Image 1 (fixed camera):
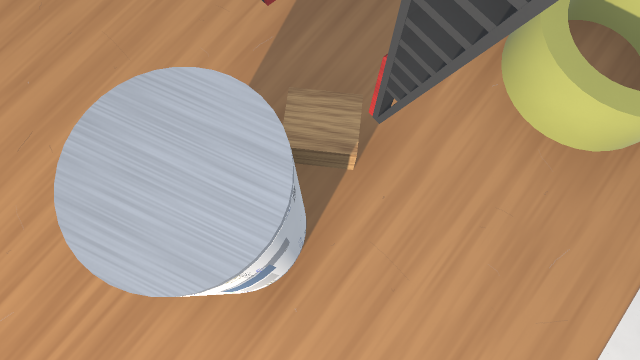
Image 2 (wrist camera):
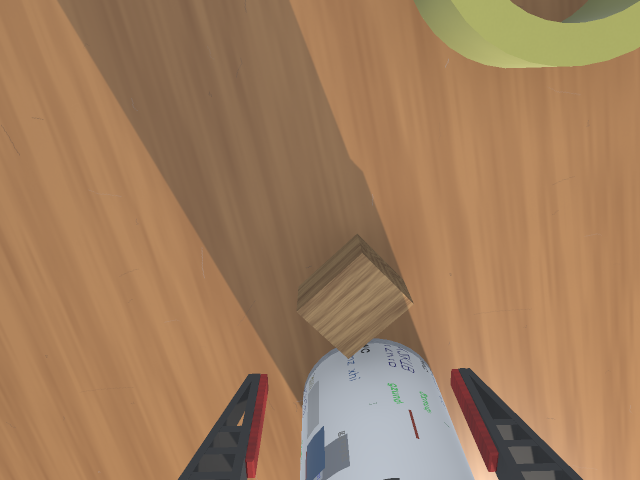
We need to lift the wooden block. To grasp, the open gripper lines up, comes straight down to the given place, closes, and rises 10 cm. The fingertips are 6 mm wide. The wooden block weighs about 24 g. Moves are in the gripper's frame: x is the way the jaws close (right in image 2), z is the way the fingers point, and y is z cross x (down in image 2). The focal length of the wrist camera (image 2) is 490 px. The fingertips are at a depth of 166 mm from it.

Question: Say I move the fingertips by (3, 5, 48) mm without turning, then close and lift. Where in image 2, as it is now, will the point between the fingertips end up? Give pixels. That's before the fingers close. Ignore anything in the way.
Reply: (357, 324)

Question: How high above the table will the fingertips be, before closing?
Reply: 38 mm

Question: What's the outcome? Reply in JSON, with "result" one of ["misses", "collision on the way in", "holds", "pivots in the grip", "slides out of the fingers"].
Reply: {"result": "misses"}
